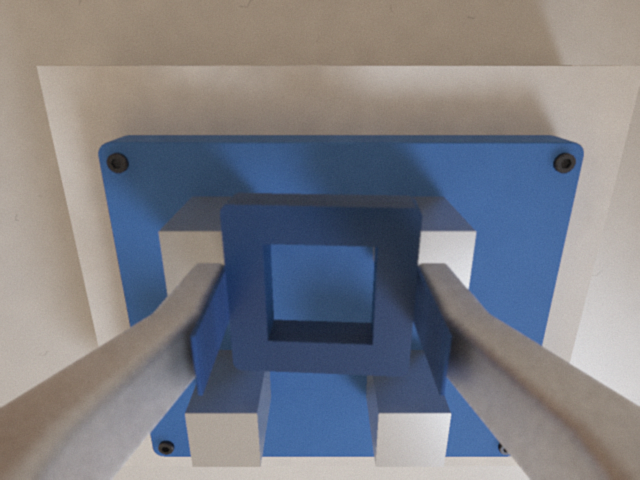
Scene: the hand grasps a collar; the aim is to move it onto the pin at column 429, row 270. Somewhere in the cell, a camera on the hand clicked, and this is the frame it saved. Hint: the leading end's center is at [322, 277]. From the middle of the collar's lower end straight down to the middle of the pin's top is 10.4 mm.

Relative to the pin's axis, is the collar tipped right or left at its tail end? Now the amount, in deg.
Left, 3°

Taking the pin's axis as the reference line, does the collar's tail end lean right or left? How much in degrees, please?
Left, 3°

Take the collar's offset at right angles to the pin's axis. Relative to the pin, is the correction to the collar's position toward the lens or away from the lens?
Away from the lens

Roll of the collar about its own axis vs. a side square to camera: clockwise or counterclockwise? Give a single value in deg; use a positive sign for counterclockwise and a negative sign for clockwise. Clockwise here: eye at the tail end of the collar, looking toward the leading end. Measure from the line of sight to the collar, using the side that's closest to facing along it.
7

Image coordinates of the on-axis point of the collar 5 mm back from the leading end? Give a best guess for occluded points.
[320, 288]

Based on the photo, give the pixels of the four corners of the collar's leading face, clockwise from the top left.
[230, 192], [416, 195], [403, 353], [242, 346]

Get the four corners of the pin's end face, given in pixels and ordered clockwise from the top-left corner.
[389, 231], [476, 231], [465, 306], [385, 306]

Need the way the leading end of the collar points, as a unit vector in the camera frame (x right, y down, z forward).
[0.06, -0.37, 0.93]

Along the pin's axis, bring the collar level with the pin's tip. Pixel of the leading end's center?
[322, 257]

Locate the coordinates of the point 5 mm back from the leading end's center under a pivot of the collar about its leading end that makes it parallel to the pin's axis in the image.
[322, 288]

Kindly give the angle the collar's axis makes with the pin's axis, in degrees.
4°

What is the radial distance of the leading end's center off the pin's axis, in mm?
24.9 mm
